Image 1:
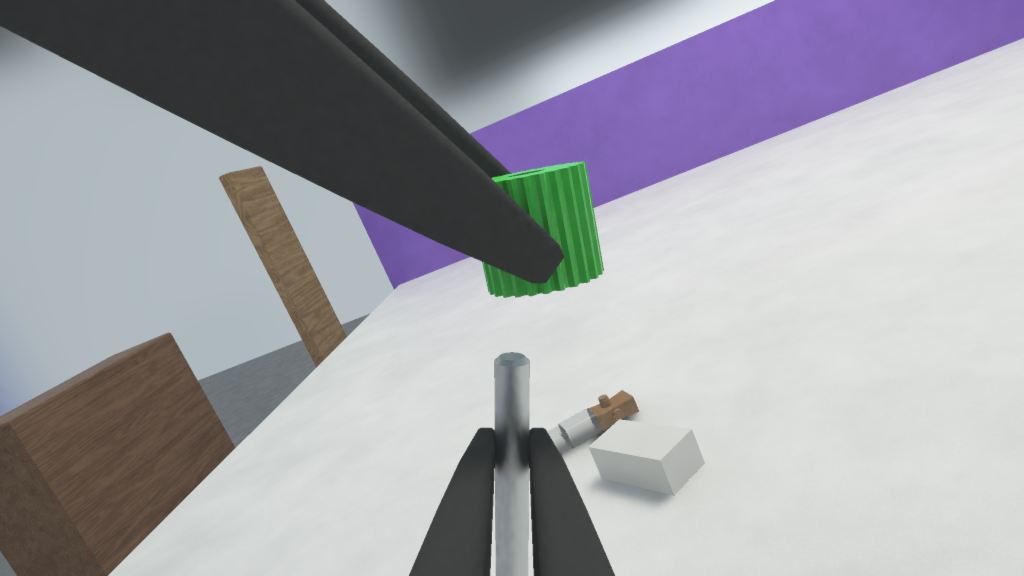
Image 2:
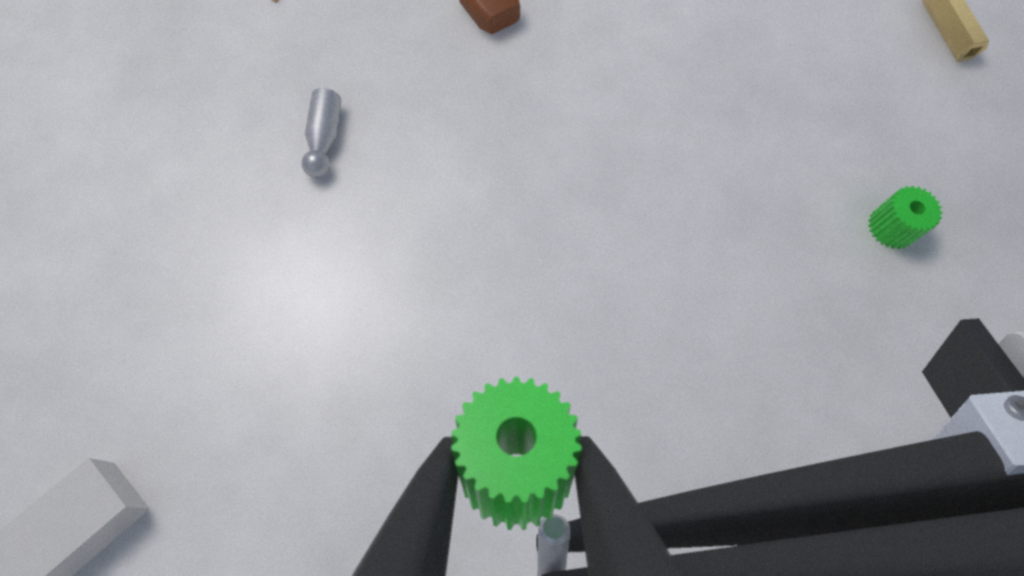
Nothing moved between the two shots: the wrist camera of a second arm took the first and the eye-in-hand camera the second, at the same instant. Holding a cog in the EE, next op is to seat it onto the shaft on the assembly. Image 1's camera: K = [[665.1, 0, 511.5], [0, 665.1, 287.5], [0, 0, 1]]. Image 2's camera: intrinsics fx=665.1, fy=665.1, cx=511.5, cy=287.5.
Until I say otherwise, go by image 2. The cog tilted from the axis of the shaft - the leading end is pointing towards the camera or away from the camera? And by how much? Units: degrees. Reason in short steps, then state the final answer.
If it were straight, the cog would be seen about 28° from end-on
It's seen about 17° from end-on
Its rear end leans 28 - 17 = 11° towards the camera, so its leading end points away from the camera
=> Away, 11°
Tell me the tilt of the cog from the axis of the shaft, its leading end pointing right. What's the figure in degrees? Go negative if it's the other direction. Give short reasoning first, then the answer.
Leading end at [516, 471]
10 mm back along its center line: [516, 454]
If it were straight, that would be at [515, 444]
The difference has a component of 1.1 px right
At about 5.76 px/mm, that's 1.1 / 5.76 = 0.2 mm
Its rear end leans asin(0.2 / 10) = 1° that way, so its leading end points left
=> -1
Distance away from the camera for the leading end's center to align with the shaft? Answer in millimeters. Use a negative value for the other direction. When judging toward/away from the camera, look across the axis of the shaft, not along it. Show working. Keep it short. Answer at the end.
Image 2: leading end at [516, 471], shaft at [554, 527]
Image 1: leading end at [545, 280], shaft at [511, 356]
Let g be the gap along the axis, d the offset away from image 2's camera, and s the offset to the right in image 2
s ≈ -7.3 mm
In image 2 it looks 9.1 mm out along the axis: 0.4 g + 0.92 d + 0.06 s = 9.1
In image 1 it looks 13.5 mm out along the axis: 0.95 g - 0.04 d - 0.31 s = 13.5
Solving: g = 12.0 mm, d = 5.1 mm
=> -5.1
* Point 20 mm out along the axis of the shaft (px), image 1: [511, 241]
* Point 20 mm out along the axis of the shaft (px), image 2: [557, 478]
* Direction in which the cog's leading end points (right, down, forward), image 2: [0.01, 0.53, 0.85]
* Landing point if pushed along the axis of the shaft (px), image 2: [517, 500]
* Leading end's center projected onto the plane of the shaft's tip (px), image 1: [545, 344]
